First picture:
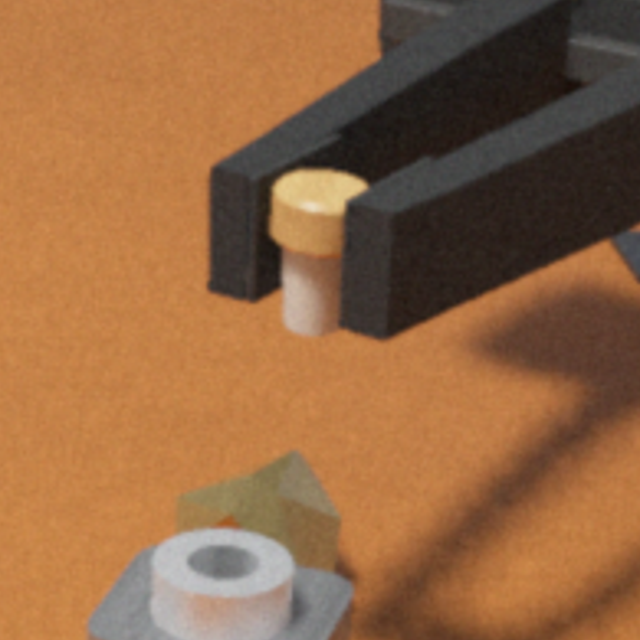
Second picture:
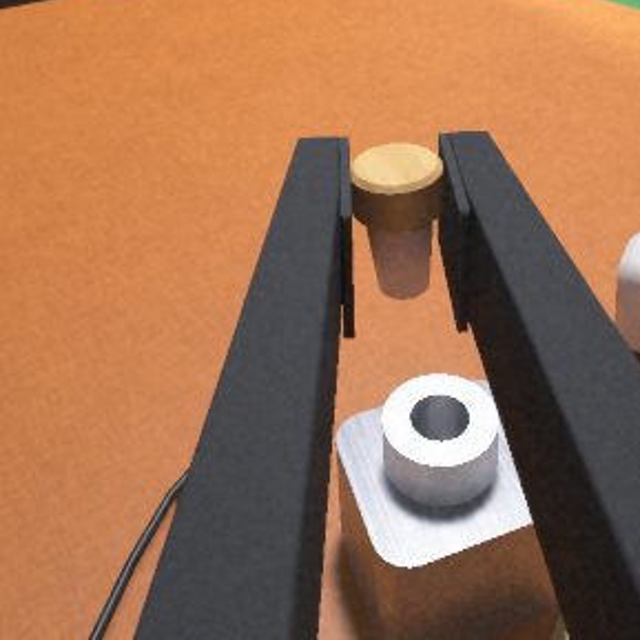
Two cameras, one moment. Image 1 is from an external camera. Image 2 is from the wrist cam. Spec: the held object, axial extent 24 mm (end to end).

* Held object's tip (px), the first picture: (312, 324)
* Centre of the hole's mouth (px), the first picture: (223, 562)
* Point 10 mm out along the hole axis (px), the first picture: (225, 511)
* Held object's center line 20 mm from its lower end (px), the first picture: (322, 212)
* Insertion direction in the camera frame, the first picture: [-0.07, 0.84, 0.54]
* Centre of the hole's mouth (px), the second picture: (439, 417)
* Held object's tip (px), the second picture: (404, 282)
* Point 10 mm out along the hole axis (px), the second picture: (439, 377)
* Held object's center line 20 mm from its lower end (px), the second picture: (396, 185)
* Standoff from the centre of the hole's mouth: 42.8 mm
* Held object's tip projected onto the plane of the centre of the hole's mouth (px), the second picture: (410, 470)
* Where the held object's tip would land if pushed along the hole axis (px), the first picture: (298, 547)
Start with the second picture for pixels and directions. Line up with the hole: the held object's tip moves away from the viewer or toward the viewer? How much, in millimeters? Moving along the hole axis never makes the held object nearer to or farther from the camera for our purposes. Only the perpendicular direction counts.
Away, 13.3 mm
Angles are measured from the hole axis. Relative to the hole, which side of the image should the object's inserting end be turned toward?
Left
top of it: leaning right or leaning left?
left
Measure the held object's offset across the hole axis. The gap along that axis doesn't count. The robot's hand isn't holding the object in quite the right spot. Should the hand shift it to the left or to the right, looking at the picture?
It should shift it to the right.
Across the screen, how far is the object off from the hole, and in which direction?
6.4 mm to the left
